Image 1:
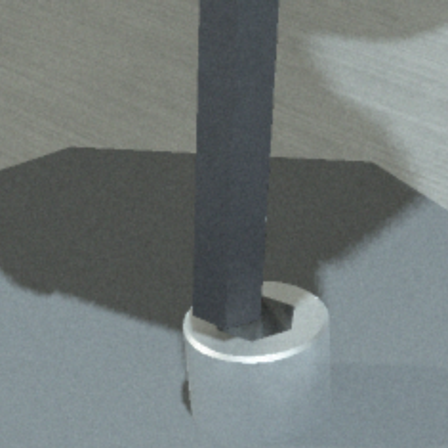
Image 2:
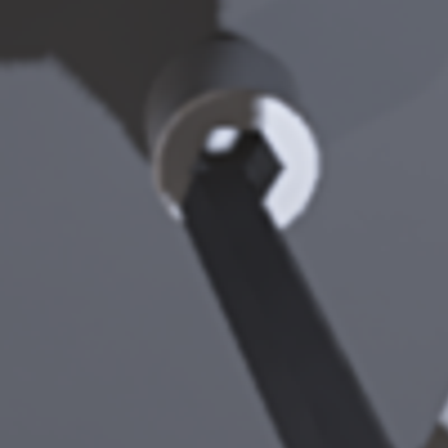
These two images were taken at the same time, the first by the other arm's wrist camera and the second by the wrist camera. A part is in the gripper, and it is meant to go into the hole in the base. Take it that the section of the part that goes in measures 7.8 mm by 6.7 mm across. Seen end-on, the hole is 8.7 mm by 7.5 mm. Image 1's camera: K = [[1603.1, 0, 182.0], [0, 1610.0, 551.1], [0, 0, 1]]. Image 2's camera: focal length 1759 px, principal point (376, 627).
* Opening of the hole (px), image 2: (237, 169)
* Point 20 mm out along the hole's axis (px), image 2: (265, 285)
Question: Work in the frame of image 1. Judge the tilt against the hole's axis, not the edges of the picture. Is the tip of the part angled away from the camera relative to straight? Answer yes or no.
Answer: yes
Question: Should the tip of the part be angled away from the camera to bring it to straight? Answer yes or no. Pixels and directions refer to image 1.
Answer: no
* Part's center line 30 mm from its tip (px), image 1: (238, 28)
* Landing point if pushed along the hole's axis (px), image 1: (228, 322)
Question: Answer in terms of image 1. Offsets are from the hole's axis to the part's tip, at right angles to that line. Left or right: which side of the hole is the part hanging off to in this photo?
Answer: left
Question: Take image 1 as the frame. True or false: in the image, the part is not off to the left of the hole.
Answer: False
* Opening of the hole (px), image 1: (255, 317)
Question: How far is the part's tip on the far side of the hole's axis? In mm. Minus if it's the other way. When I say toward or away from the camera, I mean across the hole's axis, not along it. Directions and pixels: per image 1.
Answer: -0.5
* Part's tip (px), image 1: (227, 308)
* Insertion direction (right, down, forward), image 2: [-0.17, -0.66, 0.74]
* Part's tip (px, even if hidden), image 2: (218, 200)
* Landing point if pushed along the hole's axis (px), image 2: (217, 192)
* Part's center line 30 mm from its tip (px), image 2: (310, 389)
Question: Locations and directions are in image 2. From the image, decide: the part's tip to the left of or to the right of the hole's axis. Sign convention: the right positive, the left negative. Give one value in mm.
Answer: -2.2
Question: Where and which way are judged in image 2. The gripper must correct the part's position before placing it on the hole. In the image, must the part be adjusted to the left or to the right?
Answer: To the right
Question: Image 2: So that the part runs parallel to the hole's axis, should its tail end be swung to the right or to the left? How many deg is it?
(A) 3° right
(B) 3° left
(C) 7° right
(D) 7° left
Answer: D
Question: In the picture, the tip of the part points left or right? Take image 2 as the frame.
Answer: left
